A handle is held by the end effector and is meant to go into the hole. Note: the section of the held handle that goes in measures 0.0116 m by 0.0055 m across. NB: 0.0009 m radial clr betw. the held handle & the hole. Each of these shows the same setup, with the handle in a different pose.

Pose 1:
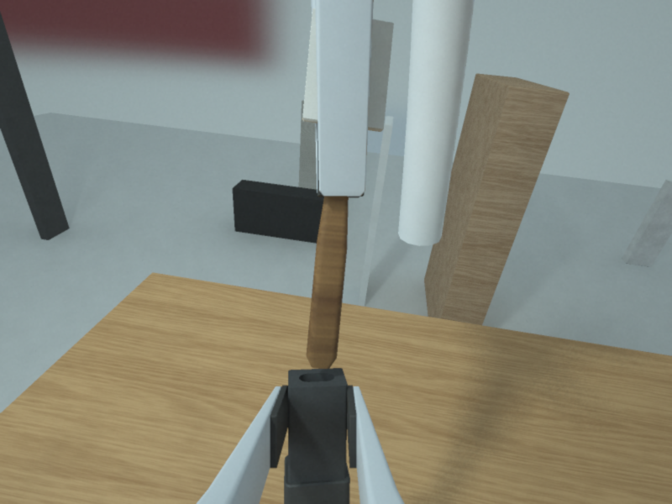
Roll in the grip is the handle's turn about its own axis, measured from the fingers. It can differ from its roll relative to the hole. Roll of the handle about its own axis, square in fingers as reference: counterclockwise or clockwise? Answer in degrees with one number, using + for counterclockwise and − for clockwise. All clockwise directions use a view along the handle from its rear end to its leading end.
1
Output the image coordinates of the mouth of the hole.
(316, 377)
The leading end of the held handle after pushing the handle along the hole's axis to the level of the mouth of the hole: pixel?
(320, 378)

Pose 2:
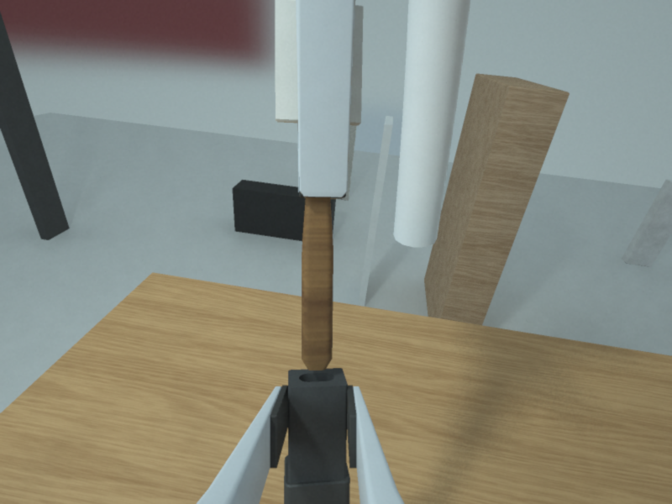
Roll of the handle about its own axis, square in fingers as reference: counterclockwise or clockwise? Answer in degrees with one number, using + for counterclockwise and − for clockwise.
0
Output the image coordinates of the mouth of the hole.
(316, 377)
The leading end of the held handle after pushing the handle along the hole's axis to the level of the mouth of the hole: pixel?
(316, 377)

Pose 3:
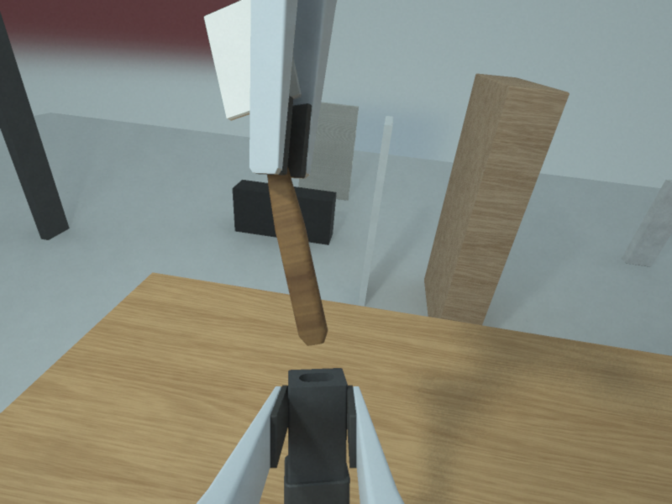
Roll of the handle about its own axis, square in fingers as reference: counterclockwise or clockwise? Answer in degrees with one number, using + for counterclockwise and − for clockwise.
26
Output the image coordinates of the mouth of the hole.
(316, 377)
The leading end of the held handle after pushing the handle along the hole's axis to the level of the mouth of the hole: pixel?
(315, 376)

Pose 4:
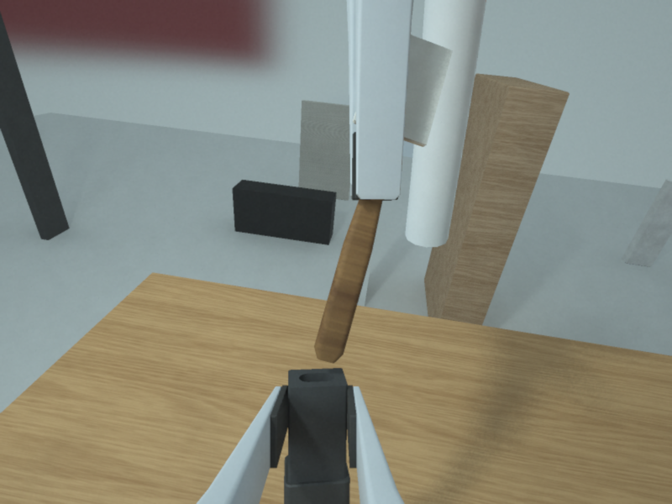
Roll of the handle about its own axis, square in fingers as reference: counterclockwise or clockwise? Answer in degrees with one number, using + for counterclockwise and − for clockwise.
-1
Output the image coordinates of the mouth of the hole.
(316, 377)
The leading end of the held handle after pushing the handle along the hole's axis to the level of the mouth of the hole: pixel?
(325, 376)

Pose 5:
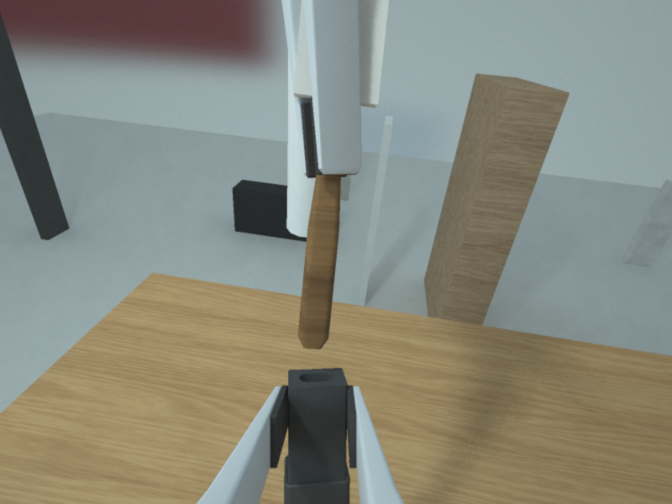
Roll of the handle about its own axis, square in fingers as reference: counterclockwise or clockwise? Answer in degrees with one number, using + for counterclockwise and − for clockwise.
-23
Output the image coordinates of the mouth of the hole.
(316, 377)
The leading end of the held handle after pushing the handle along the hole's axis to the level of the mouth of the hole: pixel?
(312, 377)

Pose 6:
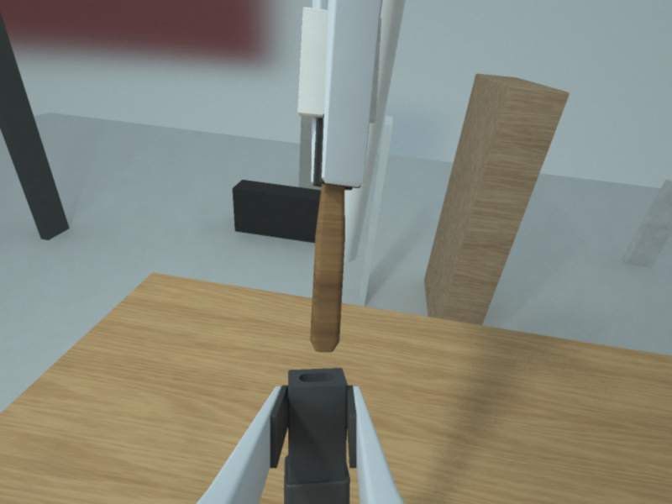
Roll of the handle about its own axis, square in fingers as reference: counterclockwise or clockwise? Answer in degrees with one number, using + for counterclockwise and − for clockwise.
-15
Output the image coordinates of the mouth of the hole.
(316, 377)
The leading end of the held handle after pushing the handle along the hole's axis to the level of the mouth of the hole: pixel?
(324, 371)

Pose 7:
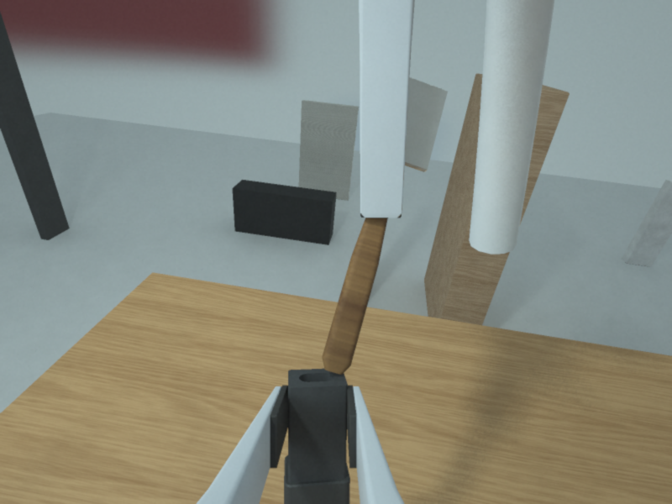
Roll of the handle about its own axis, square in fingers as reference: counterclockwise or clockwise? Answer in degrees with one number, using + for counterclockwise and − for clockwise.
9
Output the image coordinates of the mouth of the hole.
(316, 377)
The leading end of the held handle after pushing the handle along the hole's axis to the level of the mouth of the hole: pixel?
(333, 376)

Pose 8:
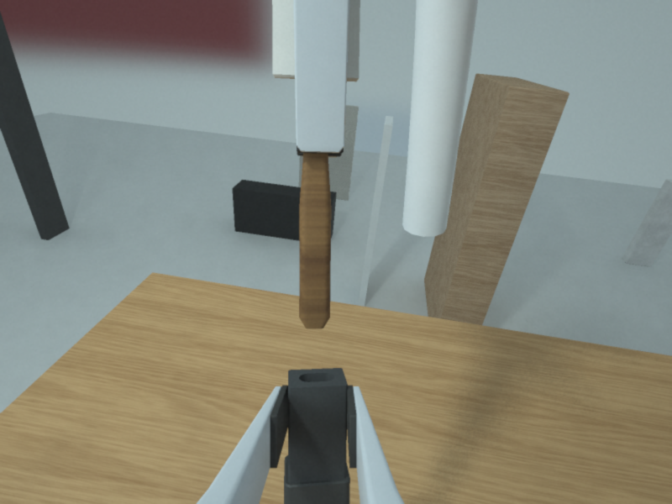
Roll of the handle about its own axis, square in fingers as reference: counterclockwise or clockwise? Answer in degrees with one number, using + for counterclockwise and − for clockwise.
0
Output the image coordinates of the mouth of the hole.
(316, 377)
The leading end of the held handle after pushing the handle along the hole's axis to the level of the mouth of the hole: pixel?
(314, 375)
